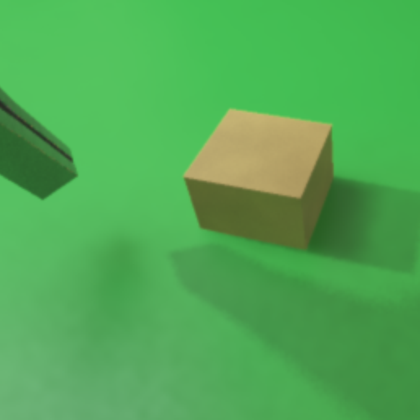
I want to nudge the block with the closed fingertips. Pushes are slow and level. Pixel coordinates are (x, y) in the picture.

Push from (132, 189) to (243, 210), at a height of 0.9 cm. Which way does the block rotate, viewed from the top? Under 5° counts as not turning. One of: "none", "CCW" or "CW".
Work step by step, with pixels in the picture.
In the picture, it goes mostly right.
The center of mass is at (266, 176). Projected to the push's height, it's at (267, 185).
The push's line passes below the center of mass.
Pushing right, below the center of mass, turns it counterclockwise.
Answer: CCW
